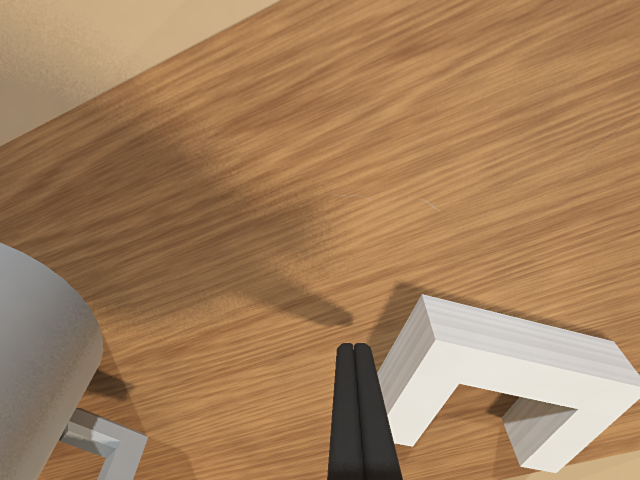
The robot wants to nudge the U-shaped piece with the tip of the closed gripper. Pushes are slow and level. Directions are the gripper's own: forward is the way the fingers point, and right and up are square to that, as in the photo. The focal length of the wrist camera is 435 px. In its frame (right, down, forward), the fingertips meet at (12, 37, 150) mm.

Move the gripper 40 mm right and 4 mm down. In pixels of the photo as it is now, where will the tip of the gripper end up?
(467, 354)

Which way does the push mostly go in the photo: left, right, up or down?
right

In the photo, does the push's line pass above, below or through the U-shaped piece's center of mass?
Above it

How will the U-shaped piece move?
It slides, and turns clockwise by about 10° (seen from above).

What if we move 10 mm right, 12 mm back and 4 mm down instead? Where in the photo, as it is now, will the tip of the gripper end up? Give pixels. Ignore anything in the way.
(385, 383)
